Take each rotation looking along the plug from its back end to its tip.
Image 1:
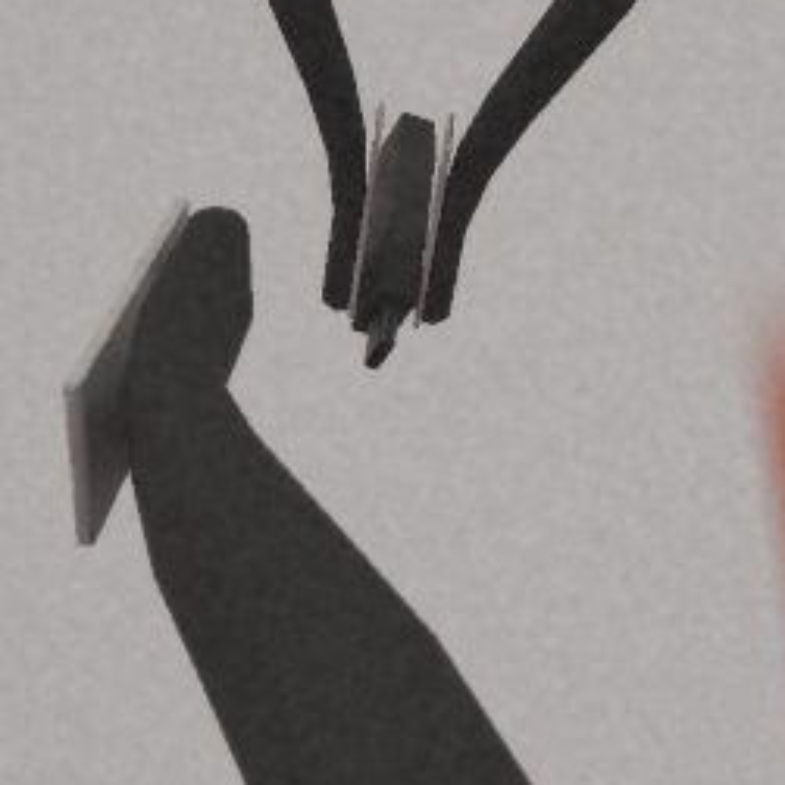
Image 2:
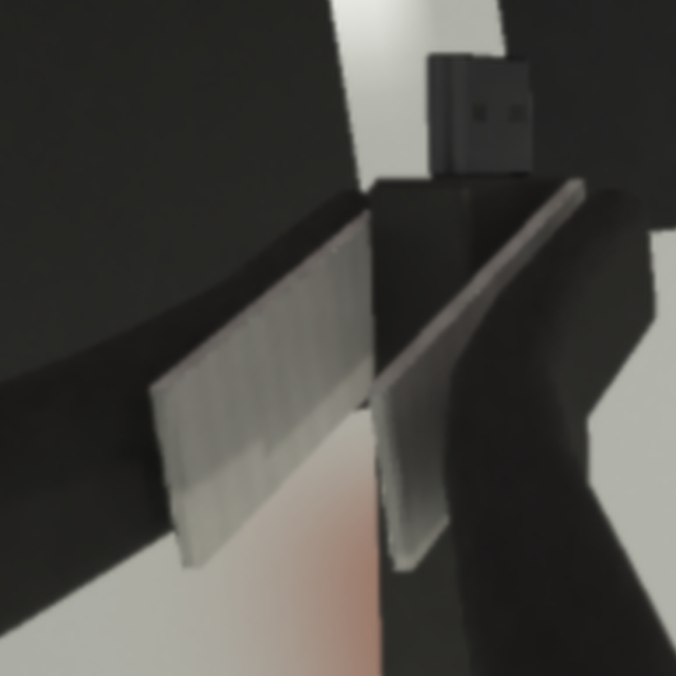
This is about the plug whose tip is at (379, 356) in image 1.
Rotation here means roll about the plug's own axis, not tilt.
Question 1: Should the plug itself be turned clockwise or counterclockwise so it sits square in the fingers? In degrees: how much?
15° clockwise
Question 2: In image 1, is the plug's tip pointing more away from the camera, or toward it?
toward
